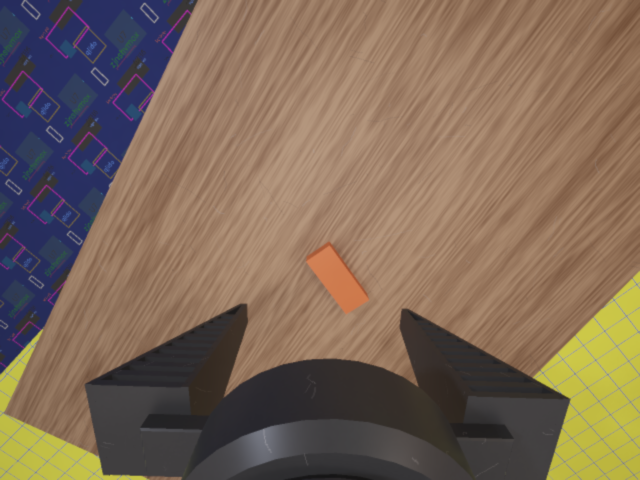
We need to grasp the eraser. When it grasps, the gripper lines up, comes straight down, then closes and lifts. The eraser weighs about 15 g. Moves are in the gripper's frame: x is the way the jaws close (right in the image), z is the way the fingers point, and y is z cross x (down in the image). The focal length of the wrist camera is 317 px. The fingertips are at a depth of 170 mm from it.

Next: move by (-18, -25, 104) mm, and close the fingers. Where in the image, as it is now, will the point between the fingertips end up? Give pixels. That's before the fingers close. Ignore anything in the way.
(302, 224)

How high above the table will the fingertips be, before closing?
6 mm

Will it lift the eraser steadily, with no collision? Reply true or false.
false
